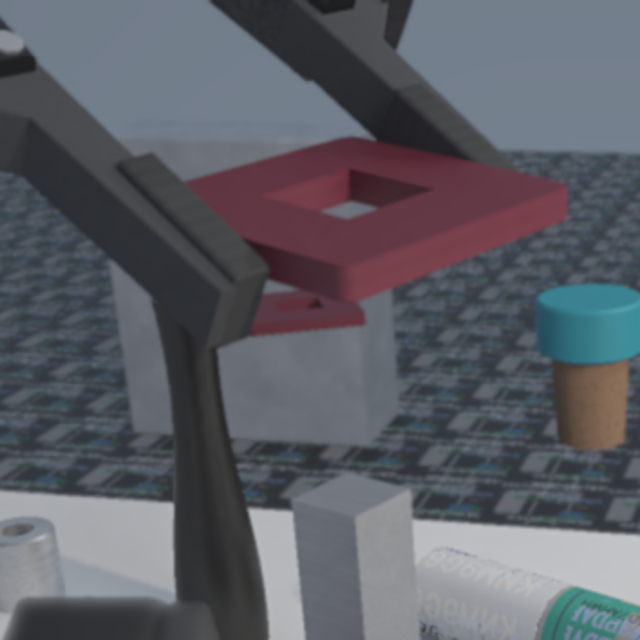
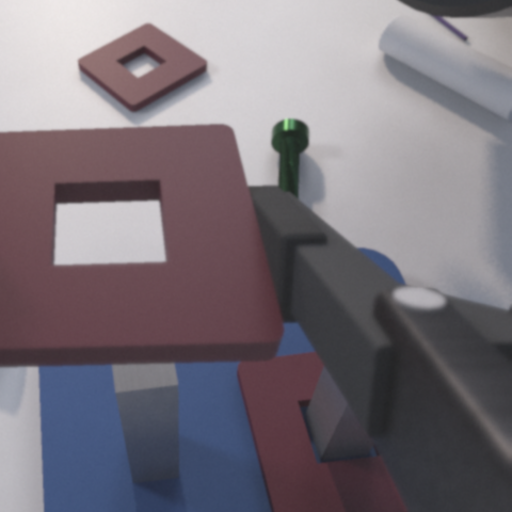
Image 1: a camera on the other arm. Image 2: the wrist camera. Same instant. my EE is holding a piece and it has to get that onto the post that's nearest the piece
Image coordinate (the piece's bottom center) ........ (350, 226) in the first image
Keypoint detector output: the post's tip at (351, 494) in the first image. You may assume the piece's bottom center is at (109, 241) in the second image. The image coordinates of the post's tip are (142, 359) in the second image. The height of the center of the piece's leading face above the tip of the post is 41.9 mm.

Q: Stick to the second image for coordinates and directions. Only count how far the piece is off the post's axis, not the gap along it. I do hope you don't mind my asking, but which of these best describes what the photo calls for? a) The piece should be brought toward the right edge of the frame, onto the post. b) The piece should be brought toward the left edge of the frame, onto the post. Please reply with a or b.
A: a
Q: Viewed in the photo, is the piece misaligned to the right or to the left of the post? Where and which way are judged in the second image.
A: Left
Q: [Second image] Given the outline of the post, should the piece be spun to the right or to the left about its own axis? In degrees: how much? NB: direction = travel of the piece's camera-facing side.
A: Right, 4°
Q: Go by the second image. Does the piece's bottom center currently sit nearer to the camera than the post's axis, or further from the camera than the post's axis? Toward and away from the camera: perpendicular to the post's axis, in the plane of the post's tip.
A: Further
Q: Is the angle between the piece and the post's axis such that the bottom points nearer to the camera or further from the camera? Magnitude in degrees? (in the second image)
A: Nearer, 4°
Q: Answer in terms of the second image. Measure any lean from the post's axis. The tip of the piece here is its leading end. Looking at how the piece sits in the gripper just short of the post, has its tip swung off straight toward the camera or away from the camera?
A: Its tip has swung 4° toward the camera.
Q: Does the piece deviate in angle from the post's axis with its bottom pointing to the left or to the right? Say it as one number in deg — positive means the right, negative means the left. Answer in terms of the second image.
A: -4
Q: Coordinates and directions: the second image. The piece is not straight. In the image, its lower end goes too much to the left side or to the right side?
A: left
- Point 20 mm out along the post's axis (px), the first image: (341, 373)
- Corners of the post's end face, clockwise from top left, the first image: (291, 499), (347, 472), (410, 488), (355, 517)
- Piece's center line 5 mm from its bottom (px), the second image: (108, 220)
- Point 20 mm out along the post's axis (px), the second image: (137, 311)
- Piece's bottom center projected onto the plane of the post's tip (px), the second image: (126, 357)
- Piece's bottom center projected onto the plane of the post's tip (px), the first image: (370, 488)
